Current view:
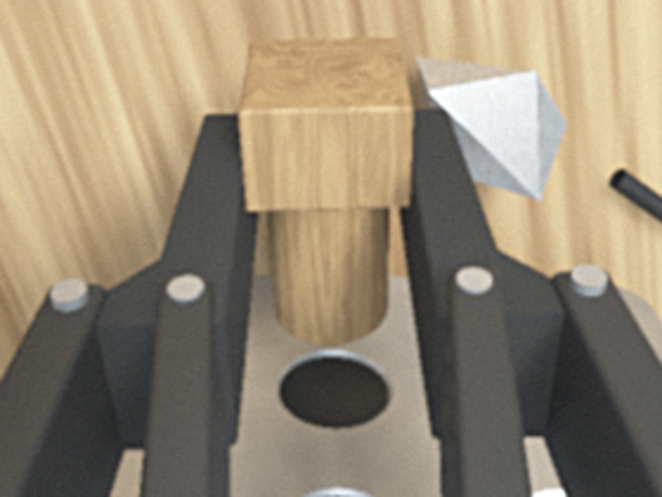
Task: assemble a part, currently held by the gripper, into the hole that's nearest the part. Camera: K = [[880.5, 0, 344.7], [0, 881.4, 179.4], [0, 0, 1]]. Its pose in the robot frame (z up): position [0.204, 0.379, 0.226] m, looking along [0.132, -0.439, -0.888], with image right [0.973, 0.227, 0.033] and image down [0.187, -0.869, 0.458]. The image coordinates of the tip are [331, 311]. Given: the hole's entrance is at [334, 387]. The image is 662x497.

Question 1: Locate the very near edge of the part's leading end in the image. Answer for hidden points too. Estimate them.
[329, 345]
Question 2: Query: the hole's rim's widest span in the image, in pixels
111
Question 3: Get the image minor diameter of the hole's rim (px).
73
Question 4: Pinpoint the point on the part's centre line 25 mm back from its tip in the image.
[328, 211]
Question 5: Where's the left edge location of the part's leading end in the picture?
[282, 310]
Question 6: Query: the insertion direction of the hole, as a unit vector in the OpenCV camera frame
[-0.05, 0.89, 0.46]
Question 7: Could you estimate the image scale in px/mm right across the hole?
4.5
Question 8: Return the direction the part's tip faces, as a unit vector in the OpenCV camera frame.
[0.01, 0.84, 0.55]
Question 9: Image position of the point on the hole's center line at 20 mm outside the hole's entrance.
[338, 312]
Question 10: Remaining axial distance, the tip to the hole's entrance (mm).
23 mm
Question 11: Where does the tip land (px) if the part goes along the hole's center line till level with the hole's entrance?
[326, 397]
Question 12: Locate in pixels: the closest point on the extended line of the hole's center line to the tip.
[339, 301]
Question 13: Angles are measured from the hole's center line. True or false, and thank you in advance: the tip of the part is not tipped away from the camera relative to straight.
False
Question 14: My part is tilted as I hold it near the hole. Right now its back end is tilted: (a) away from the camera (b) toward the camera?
b
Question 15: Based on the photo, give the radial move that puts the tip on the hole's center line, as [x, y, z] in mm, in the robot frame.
[1.7, 0.3, -3.5]
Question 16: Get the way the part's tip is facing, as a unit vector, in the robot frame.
[0.24, -0.97, -0.10]
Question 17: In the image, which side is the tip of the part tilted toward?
Right
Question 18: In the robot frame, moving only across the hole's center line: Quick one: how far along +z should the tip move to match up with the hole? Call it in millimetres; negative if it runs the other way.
-3
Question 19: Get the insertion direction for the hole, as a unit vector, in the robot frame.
[0.18, -0.98, 0.00]
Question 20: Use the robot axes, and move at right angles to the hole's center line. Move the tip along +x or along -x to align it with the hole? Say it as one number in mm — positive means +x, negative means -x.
2
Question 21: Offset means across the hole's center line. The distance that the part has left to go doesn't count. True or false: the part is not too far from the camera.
True
